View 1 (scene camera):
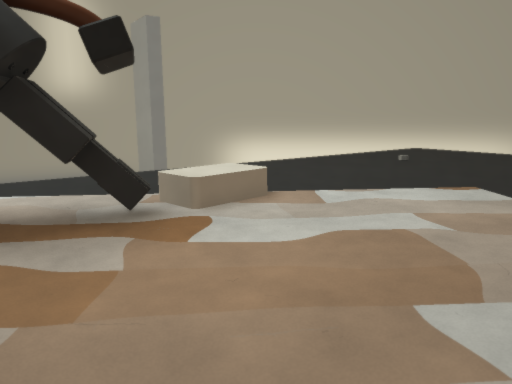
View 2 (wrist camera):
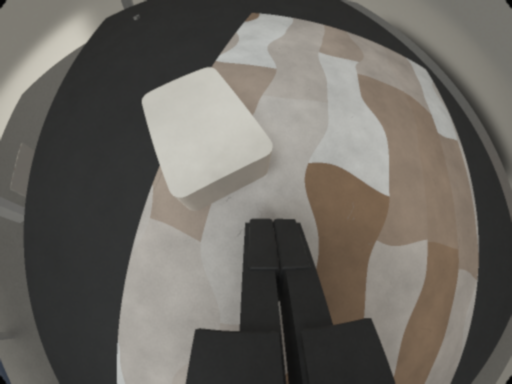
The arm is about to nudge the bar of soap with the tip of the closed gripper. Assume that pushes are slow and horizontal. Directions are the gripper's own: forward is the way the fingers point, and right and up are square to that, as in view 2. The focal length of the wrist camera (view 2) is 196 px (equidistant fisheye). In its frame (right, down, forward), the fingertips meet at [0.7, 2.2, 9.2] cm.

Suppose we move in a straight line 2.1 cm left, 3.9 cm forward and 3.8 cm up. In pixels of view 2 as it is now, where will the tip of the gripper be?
[233, 139]

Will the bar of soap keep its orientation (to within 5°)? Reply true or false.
false
